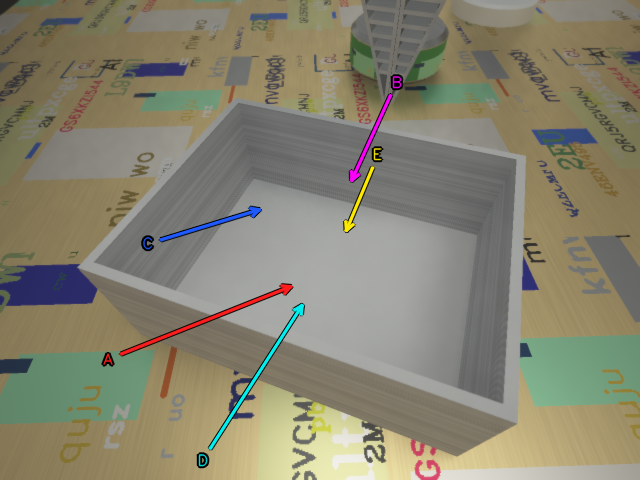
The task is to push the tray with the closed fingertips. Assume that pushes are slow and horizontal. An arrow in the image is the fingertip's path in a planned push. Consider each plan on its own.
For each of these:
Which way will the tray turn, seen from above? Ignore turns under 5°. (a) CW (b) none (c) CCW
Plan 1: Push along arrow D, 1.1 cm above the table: b
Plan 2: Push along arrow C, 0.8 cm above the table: a
